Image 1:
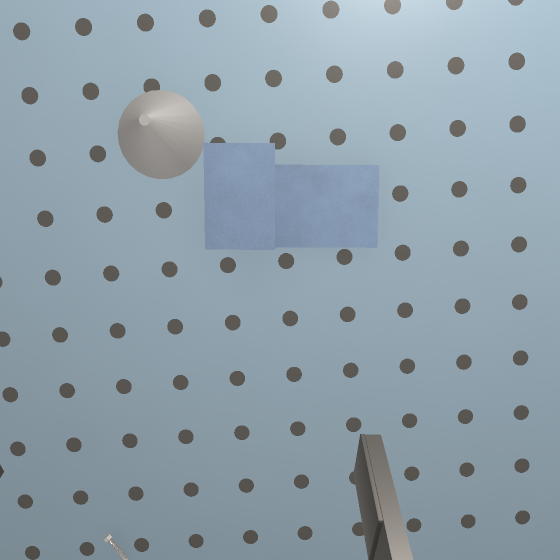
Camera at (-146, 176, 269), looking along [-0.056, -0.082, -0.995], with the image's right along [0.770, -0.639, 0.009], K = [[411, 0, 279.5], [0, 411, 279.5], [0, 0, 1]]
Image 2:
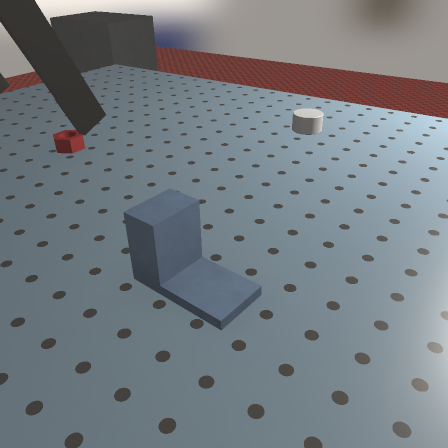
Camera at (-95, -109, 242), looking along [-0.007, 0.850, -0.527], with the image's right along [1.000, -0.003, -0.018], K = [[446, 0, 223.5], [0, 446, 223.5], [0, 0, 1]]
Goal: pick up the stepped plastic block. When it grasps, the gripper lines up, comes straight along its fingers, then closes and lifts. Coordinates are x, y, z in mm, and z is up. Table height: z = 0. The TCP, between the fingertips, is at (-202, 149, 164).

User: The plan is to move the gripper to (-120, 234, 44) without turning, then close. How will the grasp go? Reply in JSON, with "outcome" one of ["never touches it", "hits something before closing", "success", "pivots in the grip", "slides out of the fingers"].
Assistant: {"outcome": "success"}

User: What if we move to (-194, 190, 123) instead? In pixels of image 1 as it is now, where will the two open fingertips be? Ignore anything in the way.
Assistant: (11, 292) and (280, 295)
